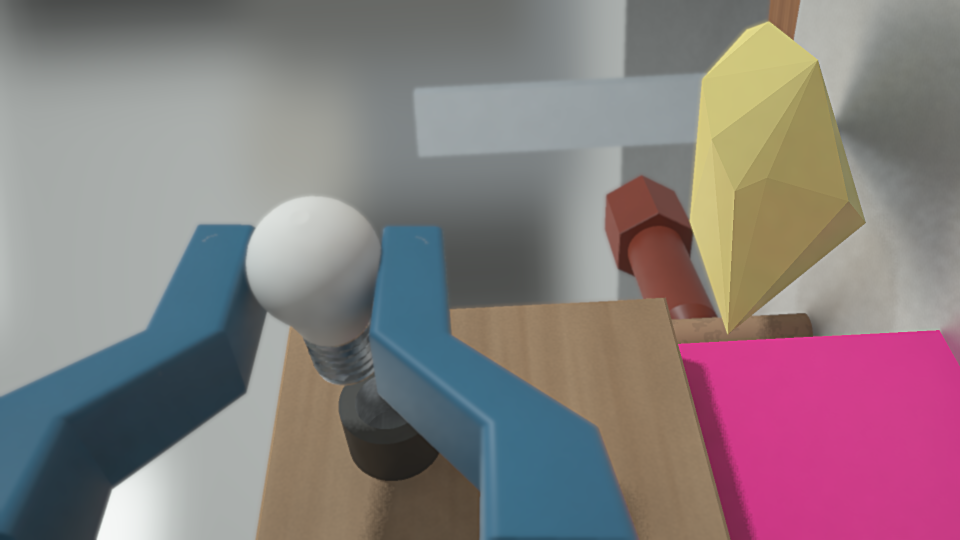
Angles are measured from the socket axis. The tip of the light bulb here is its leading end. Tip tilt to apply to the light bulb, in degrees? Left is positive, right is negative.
+3°
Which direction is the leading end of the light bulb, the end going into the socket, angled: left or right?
right
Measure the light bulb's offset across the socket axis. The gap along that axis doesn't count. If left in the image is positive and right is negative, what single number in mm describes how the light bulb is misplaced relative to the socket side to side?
+5.1 mm
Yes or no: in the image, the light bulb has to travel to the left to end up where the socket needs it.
No
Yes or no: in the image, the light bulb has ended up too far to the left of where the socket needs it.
Yes
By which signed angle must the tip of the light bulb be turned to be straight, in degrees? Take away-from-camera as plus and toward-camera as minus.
-3°
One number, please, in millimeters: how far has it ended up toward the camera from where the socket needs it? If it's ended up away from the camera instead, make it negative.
+0.7 mm
